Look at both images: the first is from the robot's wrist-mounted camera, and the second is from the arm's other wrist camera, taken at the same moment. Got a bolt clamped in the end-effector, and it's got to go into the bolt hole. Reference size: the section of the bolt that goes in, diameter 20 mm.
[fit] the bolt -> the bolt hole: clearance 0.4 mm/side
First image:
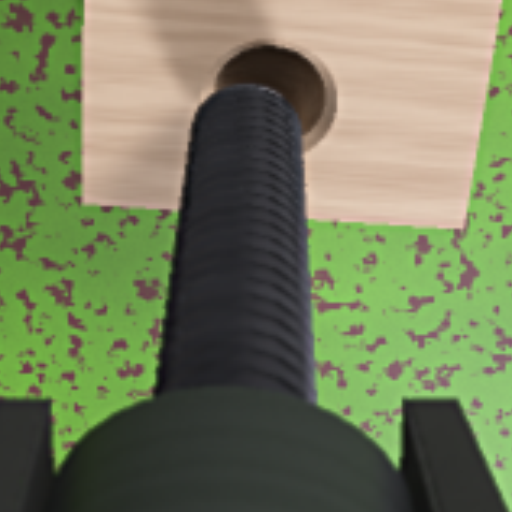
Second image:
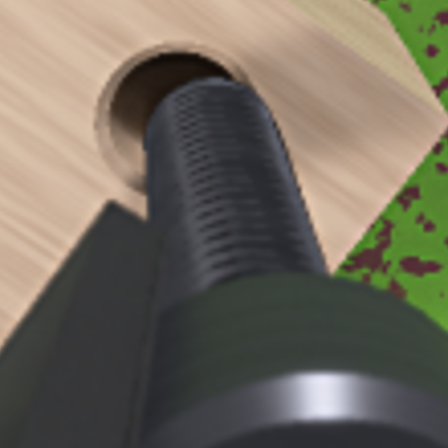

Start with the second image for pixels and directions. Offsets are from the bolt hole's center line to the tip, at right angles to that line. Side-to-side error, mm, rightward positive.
5 mm
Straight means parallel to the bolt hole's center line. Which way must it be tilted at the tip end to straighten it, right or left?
right
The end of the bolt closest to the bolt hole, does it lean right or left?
It leans left.
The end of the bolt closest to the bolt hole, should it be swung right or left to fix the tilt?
It should be swung right.
